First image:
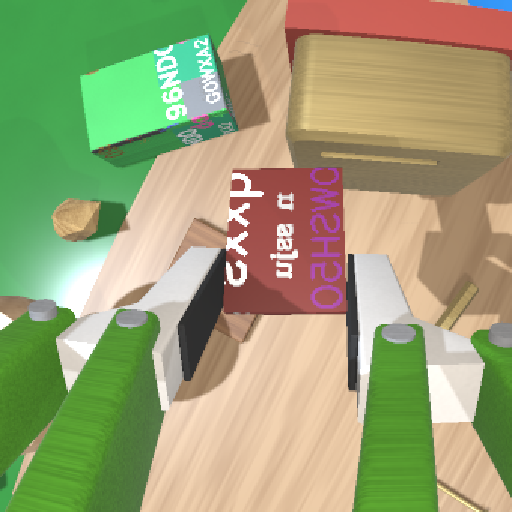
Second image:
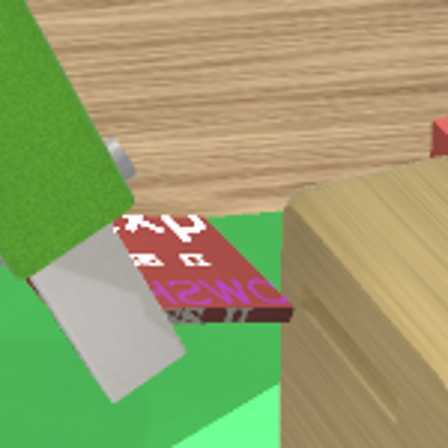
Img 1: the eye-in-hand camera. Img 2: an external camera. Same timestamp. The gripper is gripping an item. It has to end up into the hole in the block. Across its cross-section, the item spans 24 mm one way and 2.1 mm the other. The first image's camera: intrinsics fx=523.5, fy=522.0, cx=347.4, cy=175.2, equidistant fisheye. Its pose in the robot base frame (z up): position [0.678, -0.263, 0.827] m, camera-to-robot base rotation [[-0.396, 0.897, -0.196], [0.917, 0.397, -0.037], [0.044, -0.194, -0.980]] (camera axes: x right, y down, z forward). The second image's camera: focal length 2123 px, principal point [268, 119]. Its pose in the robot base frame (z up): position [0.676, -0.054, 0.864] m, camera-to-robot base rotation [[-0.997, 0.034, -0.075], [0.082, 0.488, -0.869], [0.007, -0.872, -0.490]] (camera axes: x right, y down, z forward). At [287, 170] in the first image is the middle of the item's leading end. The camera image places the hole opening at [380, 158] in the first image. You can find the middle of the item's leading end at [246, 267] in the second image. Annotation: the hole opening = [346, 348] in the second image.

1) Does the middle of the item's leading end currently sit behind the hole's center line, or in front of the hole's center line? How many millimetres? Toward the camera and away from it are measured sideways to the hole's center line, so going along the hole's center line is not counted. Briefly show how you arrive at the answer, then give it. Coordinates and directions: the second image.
The second image: leading end at [246, 267], hole at [346, 348]
The first image: leading end at [287, 170], hole at [380, 158]
Let g be the gap along the axis, d the offset away from the second image's camera, and s the offset downward in the second image
s ≈ -12.7 mm
In the second image it looks 9.7 mm out along the axis: 0.93 g + 0.37 d + 0.01 s = 9.7
In the first image it looks -20.0 mm across the axis (right is positive): -0.85 d + 0.53 s = -20.0
Solving: g = 4.4 mm, d = 15.6 mm
So: Behind, 15.6 mm

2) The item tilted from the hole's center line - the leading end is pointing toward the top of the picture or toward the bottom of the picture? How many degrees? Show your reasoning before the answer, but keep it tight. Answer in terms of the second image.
Leading end at [246, 267]
10 mm back along its center line: [179, 267]
If it were straight, that would be at [173, 285]
The difference has a component of 15.1 px toward the top of the picture
At about 8.01 px/mm, that's 15.1 / 8.01 = 1.9 mm
Its back end leans asin(1.9 / 10) = 11° that way, so its leading end points toward the bottom of the picture
So: Down, 11 degrees

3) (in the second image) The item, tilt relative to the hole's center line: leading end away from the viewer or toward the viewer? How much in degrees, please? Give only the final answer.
Away, 15 degrees
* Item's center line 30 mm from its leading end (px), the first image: [285, 304]
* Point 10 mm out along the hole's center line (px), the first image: [377, 203]
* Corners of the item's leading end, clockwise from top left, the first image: [232, 168], [342, 167], [342, 171], [234, 173]
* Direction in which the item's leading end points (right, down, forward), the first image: [-0.03, -0.88, 0.48]
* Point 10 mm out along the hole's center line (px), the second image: [270, 368]
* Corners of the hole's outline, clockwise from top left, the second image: [300, 277], [397, 393], [395, 424], [300, 307]
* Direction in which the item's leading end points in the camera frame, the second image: [0.83, 0.04, 0.56]
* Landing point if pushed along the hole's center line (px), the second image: [277, 260]
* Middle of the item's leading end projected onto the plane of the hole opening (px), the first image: [289, 151]

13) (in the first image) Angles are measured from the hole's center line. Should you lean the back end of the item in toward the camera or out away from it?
away

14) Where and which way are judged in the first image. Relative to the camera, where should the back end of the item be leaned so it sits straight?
Away from the camera

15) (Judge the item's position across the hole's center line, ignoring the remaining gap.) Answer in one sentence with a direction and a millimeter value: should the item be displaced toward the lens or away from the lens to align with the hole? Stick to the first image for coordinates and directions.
It should be displaced 0.7 mm away from the lens.
